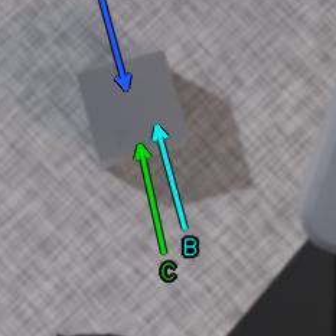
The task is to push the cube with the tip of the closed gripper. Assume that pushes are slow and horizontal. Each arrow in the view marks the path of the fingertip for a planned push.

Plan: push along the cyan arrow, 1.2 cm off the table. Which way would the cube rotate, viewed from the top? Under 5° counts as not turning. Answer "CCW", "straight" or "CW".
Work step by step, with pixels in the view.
The push goes from (184, 228) to (157, 127).
In the view, it goes mostly up.
The center of mass is at (132, 111).
The push's line passes right of the center of mass.
Pushing up, right of the center of mass, turns it counterclockwise.
Answer: CCW
